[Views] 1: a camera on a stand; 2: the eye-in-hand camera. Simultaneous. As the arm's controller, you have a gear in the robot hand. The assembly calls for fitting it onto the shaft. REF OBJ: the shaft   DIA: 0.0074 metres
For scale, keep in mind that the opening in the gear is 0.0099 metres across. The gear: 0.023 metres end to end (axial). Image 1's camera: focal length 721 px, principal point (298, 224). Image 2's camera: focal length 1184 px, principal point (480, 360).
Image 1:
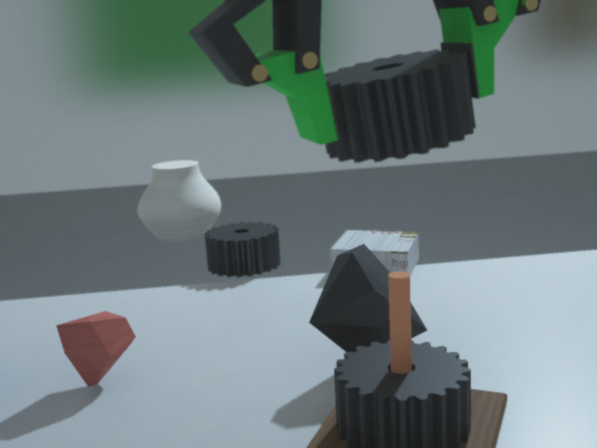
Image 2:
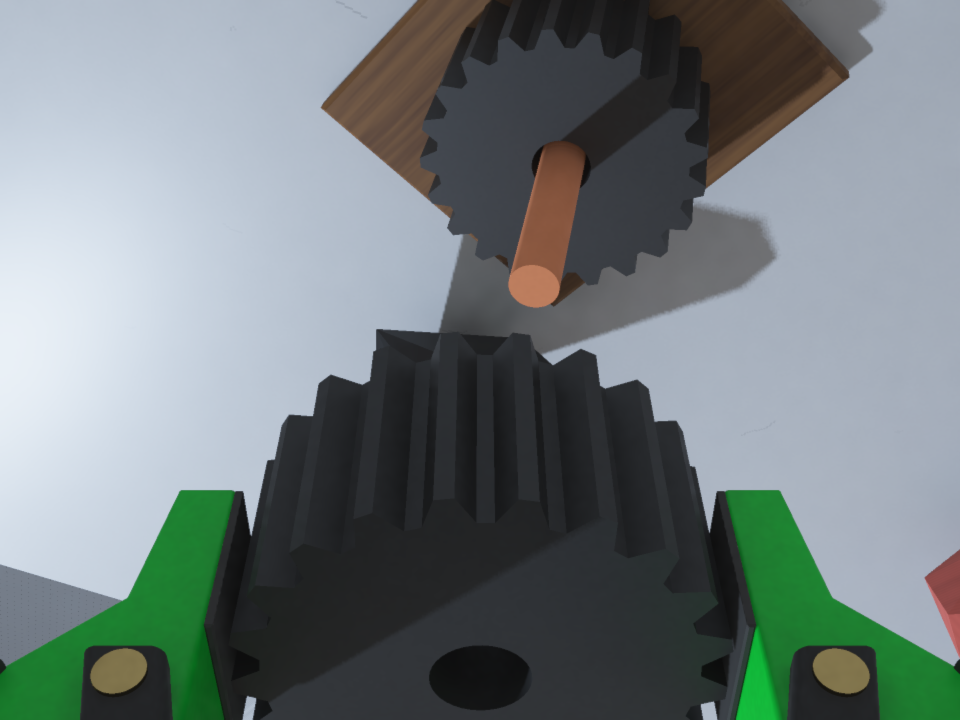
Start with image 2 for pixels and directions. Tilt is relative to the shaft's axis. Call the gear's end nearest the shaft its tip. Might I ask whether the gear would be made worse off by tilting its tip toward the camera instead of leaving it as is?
No

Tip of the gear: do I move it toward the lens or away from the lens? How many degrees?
Toward the lens, 2.8°

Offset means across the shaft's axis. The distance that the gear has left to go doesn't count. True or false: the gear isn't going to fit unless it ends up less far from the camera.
False
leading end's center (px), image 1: (399, 139)
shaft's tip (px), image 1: (399, 274)
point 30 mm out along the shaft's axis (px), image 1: (397, 188)
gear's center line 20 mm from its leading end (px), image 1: (389, 77)
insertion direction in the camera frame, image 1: [0.06, 0.97, 0.25]
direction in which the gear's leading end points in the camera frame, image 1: [0.21, 0.92, 0.32]
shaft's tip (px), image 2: (533, 286)
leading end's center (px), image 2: (480, 504)
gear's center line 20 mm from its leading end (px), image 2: (480, 649)
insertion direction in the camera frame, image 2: [0.17, -0.62, 0.77]
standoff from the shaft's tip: 47 mm
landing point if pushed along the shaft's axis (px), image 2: (535, 268)
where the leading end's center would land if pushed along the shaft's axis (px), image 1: (403, 277)
